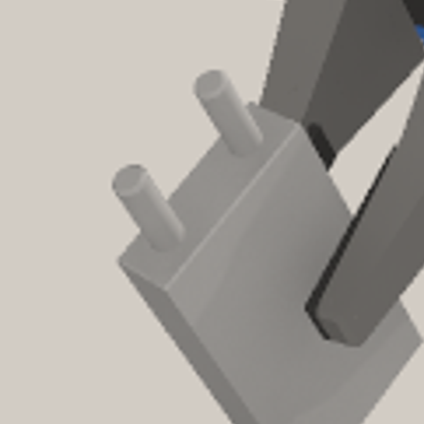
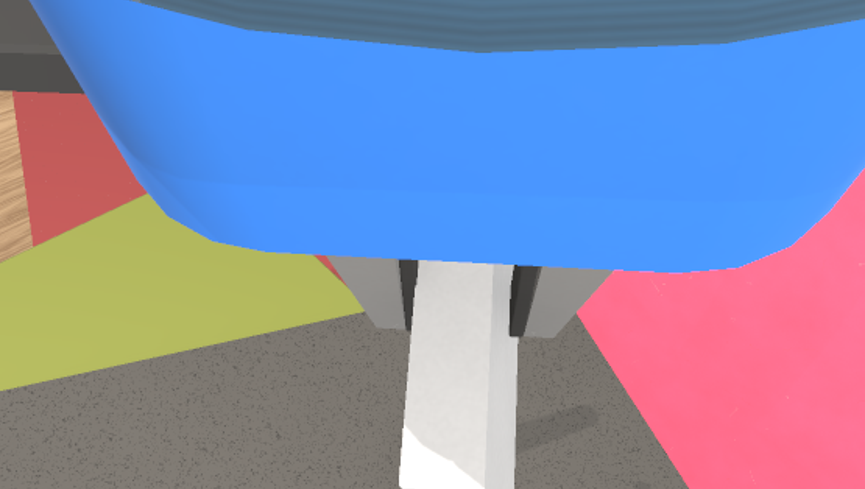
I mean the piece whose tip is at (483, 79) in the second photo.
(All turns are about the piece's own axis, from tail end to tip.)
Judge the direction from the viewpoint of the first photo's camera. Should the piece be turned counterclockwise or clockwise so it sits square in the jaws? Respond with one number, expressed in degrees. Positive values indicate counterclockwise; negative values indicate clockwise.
10

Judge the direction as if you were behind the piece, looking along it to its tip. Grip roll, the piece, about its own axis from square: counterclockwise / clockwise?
Counterclockwise
